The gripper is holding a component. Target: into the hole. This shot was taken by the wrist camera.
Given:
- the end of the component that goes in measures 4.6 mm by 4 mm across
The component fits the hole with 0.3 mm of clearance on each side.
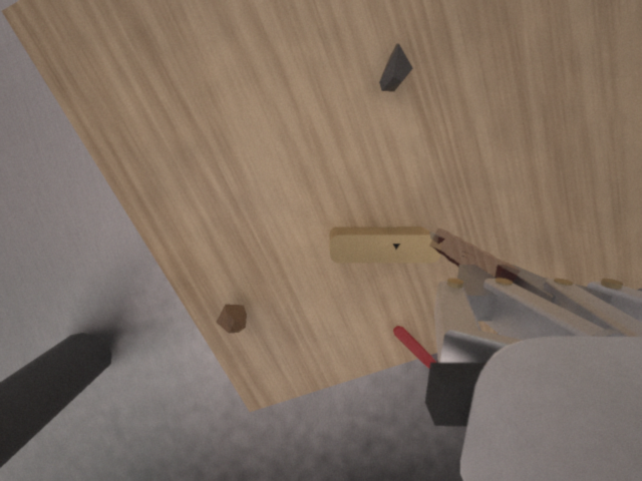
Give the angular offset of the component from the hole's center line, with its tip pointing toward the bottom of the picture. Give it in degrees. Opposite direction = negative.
0
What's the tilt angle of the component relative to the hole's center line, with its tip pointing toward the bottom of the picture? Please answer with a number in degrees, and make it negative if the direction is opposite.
0
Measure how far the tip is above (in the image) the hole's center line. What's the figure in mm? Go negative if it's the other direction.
12.6
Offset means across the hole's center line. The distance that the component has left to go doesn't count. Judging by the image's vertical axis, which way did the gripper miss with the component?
Up
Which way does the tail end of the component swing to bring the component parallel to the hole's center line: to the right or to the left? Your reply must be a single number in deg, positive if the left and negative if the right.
0
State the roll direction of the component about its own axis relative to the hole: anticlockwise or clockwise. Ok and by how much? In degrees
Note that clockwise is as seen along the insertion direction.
Can't tell exactly from this view: probably between 40° clockwise and 2° clockwise. A closer look or another angle would help.
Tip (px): (432, 234)
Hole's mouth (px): (396, 245)
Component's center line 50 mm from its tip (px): (478, 264)
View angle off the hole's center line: 23°
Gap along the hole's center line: 16.9 mm
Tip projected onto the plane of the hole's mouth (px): (422, 228)
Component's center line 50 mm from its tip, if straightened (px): (479, 264)
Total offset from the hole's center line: 20.5 mm
